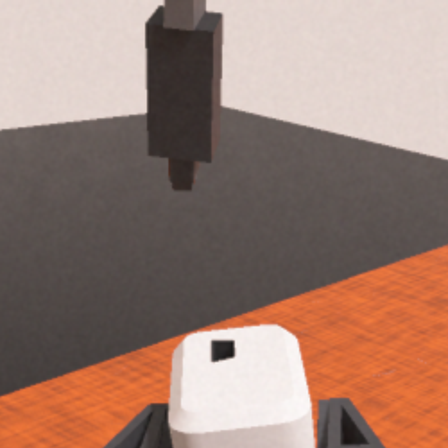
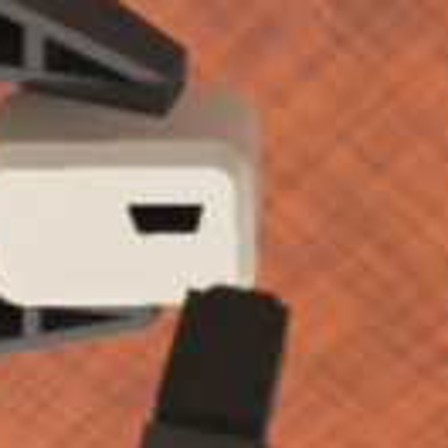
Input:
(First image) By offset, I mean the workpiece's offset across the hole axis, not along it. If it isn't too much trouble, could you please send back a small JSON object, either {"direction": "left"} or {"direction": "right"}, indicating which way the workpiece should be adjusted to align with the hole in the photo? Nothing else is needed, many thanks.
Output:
{"direction": "right"}

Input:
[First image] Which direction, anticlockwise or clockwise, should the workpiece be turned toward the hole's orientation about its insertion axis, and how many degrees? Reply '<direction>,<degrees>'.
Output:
anticlockwise,8

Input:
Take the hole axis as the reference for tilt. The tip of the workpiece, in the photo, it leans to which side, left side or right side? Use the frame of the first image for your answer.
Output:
left

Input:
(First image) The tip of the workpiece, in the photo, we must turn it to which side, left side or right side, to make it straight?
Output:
right

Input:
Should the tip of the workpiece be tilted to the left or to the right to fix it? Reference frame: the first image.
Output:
The tip should be tilted to the right.

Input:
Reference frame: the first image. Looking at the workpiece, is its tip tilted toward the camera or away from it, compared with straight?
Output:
away

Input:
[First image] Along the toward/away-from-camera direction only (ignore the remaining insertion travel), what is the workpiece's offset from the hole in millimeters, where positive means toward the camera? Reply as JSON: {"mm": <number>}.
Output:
{"mm": -9.4}
